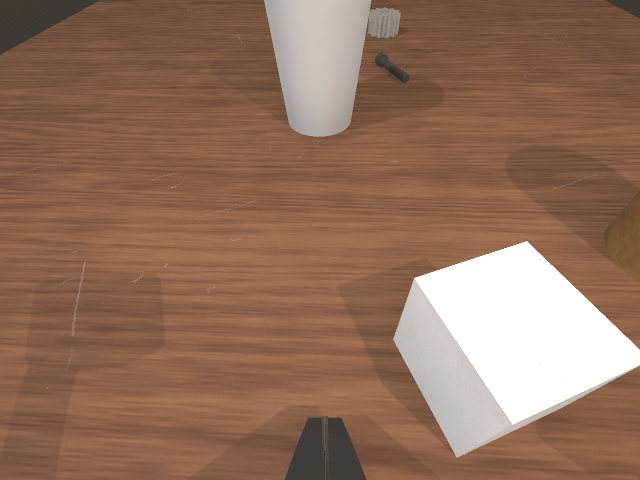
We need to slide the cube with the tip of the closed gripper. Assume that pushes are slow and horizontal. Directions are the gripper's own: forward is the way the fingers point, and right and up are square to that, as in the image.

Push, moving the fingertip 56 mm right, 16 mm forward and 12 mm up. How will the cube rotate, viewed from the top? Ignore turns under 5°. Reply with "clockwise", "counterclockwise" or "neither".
neither

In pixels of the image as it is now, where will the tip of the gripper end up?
[466, 366]

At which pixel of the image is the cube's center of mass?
[492, 347]
